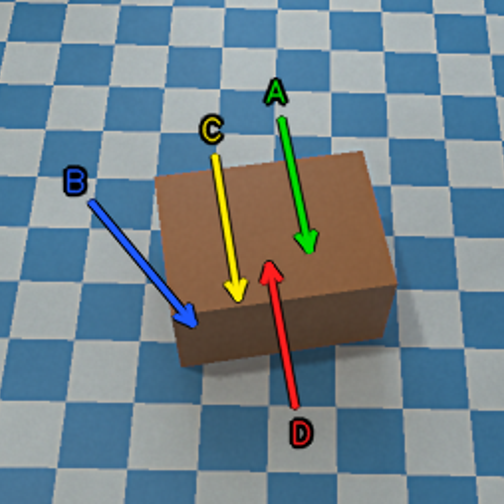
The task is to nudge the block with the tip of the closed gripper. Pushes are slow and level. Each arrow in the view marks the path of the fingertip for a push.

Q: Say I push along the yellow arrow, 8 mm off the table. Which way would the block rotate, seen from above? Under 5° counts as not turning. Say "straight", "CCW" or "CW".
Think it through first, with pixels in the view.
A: The push goes from (215, 156) to (238, 298).
In the view, it goes mostly down.
The center of mass is at (271, 259). Projected to the push's height, it's at (270, 277).
The push's line passes left of the center of mass.
Pushing down, left of the center of mass, turns it counterclockwise.
Answer: CCW
